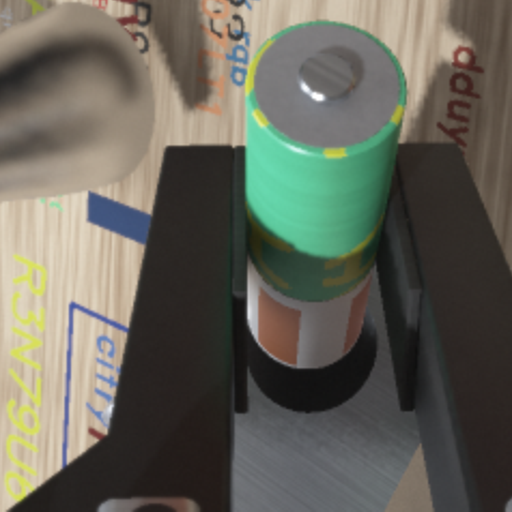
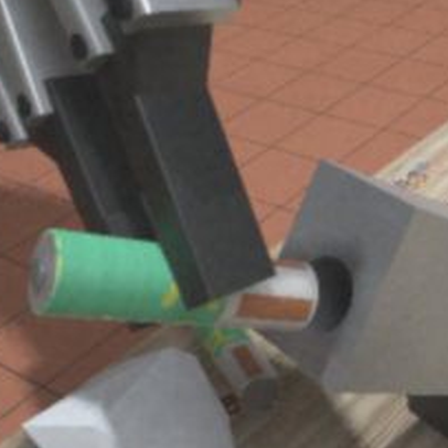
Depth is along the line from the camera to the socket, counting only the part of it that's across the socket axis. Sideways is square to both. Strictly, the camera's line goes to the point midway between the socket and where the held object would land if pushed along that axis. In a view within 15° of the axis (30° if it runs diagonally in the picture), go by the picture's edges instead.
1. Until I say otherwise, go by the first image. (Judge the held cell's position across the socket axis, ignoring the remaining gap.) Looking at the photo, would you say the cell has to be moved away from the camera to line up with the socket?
No
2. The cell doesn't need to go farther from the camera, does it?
No, it doesn't.
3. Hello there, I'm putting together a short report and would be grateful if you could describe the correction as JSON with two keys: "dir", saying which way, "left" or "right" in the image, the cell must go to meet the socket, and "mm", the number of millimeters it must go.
{"dir": "left", "mm": 0.8}
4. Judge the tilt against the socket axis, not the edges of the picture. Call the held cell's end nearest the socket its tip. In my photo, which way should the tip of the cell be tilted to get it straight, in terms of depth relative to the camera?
Toward the camera
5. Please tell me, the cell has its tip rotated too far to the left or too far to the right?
Too far to the left.
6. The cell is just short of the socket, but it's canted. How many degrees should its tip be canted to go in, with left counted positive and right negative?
-10°
